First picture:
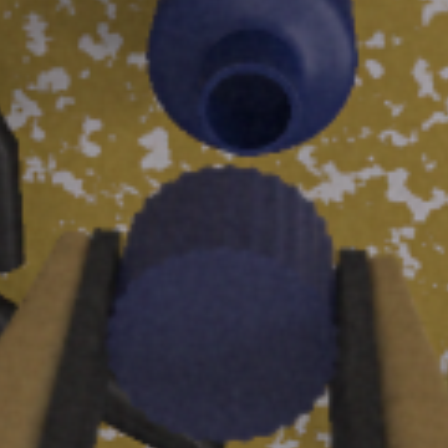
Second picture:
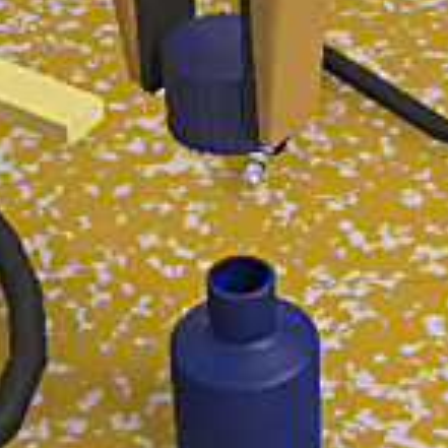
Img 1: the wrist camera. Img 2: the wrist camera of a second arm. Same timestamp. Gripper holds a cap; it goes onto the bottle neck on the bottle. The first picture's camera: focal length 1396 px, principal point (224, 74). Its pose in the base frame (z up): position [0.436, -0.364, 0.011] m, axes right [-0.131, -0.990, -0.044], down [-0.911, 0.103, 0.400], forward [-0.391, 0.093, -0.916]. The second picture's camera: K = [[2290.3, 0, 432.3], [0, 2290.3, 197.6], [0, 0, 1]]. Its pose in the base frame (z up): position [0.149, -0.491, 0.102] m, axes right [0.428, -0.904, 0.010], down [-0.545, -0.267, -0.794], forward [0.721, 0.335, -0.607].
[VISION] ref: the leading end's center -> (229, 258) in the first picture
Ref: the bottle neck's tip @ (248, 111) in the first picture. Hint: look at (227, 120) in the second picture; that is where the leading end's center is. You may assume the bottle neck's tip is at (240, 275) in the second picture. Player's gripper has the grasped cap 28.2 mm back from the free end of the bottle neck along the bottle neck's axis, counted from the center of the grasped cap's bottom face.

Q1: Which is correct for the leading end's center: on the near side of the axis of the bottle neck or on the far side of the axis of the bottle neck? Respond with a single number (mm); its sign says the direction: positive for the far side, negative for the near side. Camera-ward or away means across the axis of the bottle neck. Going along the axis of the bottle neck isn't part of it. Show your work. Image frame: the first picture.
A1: The first picture: leading end at (229, 258), bottle neck at (248, 111)
The second picture: leading end at (227, 120), bottle neck at (240, 275)
Let g be the gap along the axis, d the offset away from the first picture's camera, and s the offset to the right in the first picture
s ≈ -0.8 mm
In the first picture it looks 12.1 mm out along the axis: 0.42 g + 0.91 d + 0.01 s = 12.1
In the second picture it looks 22.1 mm out along the axis: 0.77 g - 0.47 d - 0.42 s = 22.1
Solving: g = 28.4 mm, d = 0.2 mm
Final answer: 0.2
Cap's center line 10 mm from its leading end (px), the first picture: (223, 326)
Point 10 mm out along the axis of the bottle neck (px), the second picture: (237, 223)
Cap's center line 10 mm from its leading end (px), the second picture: (224, 62)
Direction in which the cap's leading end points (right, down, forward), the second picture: [-0.01, 0.79, 0.61]
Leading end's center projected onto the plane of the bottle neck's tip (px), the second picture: (235, 274)
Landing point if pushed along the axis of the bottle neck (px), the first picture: (240, 112)
